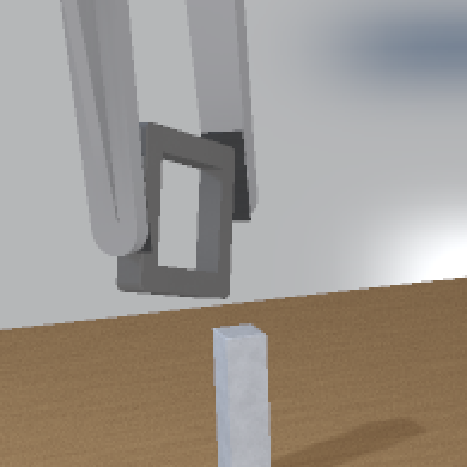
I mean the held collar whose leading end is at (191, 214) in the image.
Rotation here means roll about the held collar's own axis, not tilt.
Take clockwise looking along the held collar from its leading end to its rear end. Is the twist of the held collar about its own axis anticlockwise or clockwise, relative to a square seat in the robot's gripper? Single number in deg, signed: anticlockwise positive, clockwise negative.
-15

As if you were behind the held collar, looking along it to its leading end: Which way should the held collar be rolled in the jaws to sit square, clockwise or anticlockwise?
clockwise

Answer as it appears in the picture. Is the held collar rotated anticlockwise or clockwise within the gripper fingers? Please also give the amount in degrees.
clockwise, 15 degrees
